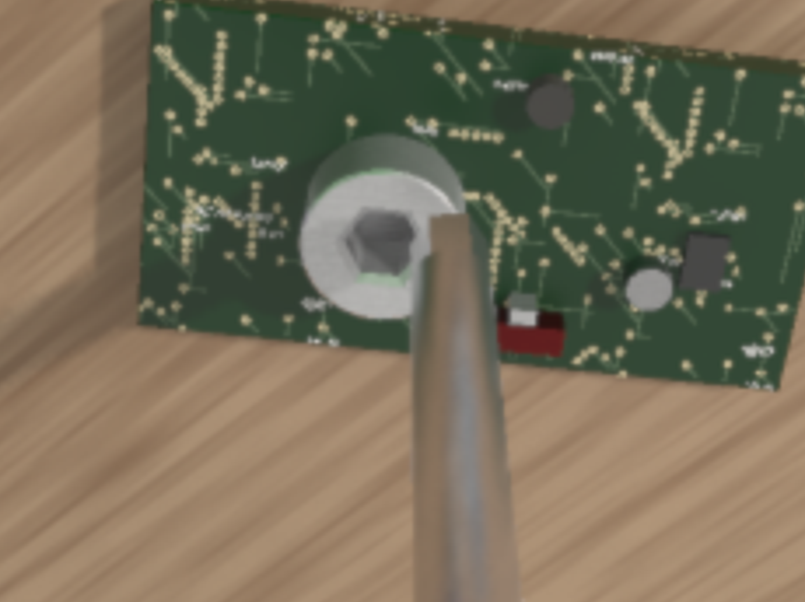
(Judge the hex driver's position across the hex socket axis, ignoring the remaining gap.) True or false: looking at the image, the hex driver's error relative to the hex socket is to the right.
True
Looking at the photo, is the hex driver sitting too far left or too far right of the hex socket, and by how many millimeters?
Too far right, 8.1 mm
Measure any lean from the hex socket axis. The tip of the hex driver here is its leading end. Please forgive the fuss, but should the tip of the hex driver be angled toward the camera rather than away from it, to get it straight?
No
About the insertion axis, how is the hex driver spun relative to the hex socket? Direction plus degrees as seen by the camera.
CCW 8.2°
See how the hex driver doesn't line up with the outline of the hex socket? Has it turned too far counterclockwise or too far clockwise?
counterclockwise
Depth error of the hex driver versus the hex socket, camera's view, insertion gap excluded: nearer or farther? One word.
nearer
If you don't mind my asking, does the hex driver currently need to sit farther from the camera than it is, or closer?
farther
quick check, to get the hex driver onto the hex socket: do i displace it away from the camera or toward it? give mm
away from the camera, 6.3 mm
